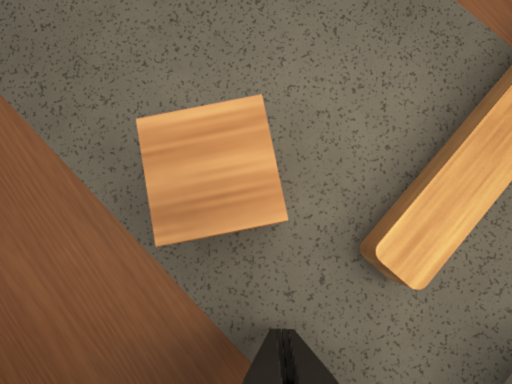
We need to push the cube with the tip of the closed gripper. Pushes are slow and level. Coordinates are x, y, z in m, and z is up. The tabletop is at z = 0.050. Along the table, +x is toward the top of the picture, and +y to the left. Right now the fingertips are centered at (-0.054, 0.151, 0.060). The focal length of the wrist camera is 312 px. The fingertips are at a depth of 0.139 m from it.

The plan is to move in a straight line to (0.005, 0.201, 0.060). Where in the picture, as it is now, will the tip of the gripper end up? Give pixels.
(174, 203)

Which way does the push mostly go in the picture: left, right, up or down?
up

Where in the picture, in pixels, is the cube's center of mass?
(219, 179)

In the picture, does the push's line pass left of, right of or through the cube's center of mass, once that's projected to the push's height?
Left of it

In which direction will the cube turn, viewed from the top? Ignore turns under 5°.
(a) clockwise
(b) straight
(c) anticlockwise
a

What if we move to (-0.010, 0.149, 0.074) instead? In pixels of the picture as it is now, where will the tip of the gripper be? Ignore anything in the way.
(288, 236)
